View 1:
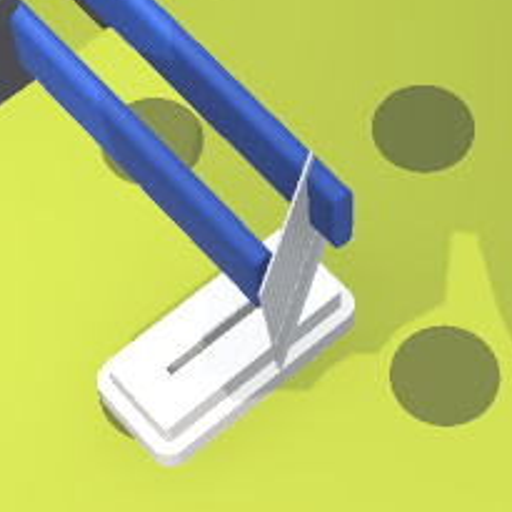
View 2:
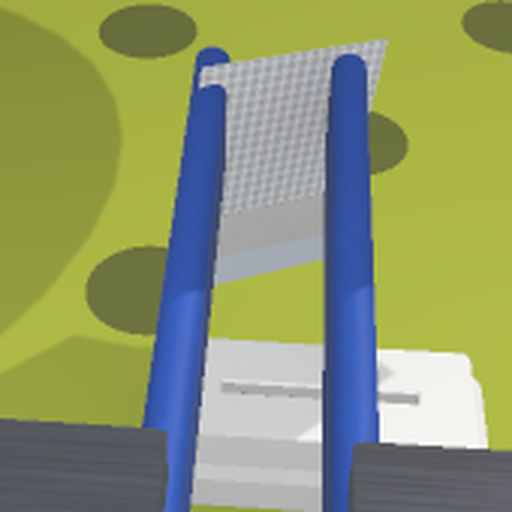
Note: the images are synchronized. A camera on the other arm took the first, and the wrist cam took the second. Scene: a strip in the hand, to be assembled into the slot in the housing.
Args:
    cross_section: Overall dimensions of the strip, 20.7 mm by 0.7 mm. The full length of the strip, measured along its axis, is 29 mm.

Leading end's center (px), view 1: [302, 302]
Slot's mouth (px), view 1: [225, 325]
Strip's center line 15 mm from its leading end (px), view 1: [294, 262]
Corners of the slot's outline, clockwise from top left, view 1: [165, 367], [277, 279], [284, 285], [171, 373]
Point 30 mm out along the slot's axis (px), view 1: [212, 224]
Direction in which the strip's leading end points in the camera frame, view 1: [0.06, 0.38, 0.92]
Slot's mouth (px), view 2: [319, 391]
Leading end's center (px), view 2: [254, 273]
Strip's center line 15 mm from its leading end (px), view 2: [275, 166]
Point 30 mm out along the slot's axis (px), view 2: [340, 183]
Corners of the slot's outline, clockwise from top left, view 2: [223, 380], [417, 392], [417, 402], [222, 390]
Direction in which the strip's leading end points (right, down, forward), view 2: [-0.13, 0.79, 0.61]
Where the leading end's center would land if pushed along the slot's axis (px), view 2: [252, 331]
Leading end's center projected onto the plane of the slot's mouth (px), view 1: [304, 332]
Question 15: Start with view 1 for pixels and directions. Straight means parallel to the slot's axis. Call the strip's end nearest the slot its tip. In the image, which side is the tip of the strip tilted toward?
Right
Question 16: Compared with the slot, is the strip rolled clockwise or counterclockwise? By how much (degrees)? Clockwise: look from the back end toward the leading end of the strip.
Counterclockwise, 30 degrees
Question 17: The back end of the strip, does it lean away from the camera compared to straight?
No
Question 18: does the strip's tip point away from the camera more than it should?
yes
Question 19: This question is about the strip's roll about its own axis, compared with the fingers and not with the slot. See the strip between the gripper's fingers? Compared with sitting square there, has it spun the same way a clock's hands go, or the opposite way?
It has spun the opposite way to a clock's hands, by 30°.
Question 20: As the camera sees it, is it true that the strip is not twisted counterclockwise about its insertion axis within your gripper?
No
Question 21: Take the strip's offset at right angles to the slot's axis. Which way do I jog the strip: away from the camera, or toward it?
away
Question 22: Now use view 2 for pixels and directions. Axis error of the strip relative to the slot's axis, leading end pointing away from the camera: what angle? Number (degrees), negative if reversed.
-3
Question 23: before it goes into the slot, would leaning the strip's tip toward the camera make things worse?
yes
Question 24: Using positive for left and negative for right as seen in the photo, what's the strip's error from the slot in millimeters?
+8 mm
